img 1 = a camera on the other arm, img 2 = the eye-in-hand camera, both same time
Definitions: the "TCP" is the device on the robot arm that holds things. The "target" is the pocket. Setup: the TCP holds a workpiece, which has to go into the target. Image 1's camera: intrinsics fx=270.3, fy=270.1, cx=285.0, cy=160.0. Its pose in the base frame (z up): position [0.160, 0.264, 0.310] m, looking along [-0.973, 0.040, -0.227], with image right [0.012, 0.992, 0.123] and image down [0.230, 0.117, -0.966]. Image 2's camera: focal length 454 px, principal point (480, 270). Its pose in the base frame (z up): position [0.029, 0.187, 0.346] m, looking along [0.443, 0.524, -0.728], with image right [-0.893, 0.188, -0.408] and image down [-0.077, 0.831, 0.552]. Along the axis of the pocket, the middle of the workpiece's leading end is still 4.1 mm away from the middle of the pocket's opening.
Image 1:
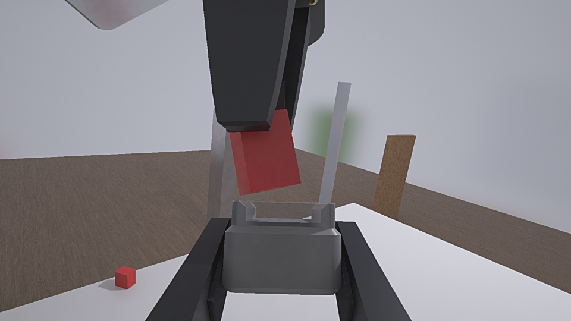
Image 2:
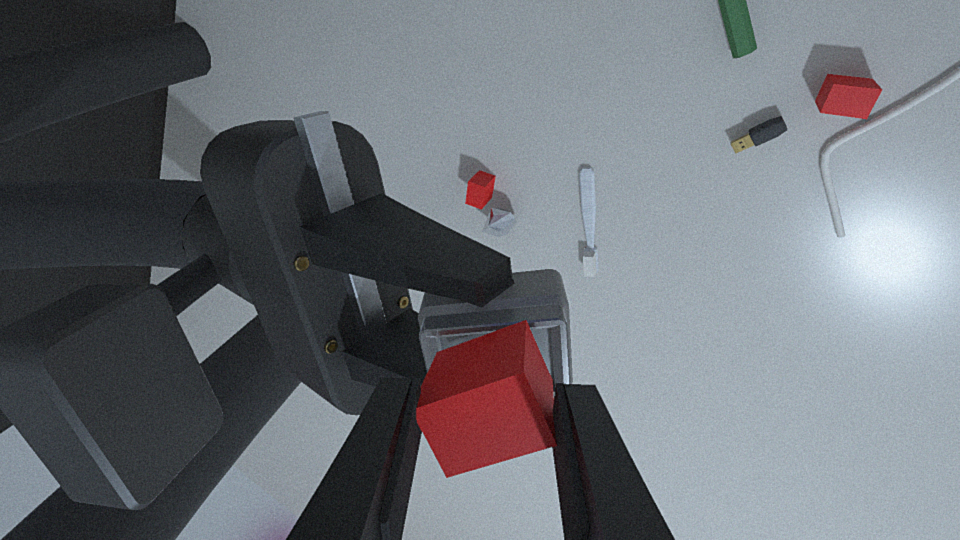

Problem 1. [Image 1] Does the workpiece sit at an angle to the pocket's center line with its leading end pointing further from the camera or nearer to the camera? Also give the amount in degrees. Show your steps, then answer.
Leading end at (267, 190)
20 mm back along its center line: (257, 133)
If it were straight, that would be at (269, 133)
The difference has a component of 0.7 px nearer to the camera
At about 0.78 px/mm, that's 0.7 / 0.78 = 0.9 mm
Its back end leans asin(0.9 / 20) = 3° that way, so its leading end points further from the camera
Answer: Further, 3°
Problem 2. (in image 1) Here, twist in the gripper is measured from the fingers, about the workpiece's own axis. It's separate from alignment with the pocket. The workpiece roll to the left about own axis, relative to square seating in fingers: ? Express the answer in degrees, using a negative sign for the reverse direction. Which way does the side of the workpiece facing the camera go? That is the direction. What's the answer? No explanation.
-25
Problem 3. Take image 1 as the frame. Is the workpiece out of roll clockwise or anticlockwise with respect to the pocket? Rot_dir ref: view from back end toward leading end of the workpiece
Anticlockwise
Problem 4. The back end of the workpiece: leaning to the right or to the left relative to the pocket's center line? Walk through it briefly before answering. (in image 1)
Leading end at (267, 190)
20 mm back along its center line: (257, 133)
If it were straight, that would be at (269, 133)
The difference has a component of 11.9 px to the left
At about 2.84 px/mm, that's 11.9 / 2.84 = 4.2 mm
Its back end leans asin(4.2 / 20) = 12° that way, so its leading end points to the right
Answer: Left
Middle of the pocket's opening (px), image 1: (283, 202)
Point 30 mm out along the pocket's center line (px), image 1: (286, 118)
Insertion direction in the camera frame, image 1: [-0.03, 0.98, -0.17]
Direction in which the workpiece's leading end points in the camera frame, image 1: [0.18, 0.98, -0.12]
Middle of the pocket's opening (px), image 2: (498, 372)
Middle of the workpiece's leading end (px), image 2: (494, 365)
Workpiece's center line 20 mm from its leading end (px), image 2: (485, 414)
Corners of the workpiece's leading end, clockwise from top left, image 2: (436, 351), (526, 319), (552, 379), (464, 408)
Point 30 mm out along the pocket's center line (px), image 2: (498, 475)
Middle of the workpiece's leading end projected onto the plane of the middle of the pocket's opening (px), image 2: (494, 354)
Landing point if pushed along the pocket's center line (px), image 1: (267, 202)
